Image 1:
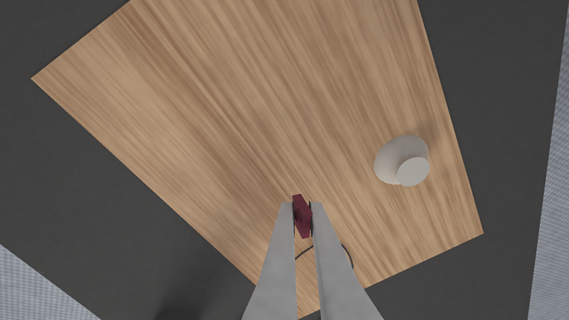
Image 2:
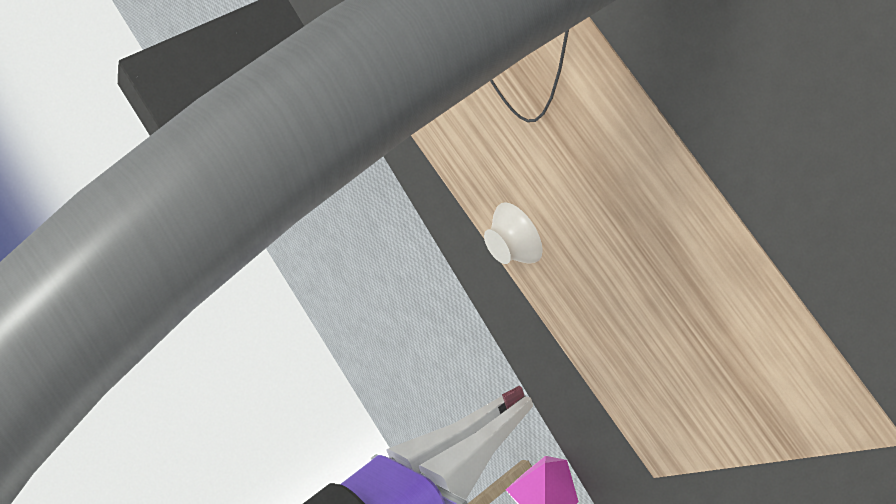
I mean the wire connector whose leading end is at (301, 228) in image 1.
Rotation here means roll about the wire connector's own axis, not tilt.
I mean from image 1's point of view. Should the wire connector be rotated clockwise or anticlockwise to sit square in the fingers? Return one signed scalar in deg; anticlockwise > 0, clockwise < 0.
-18
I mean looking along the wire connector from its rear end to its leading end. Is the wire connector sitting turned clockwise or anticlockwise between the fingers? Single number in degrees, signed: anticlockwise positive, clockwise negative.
18
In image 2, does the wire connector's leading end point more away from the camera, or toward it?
Toward
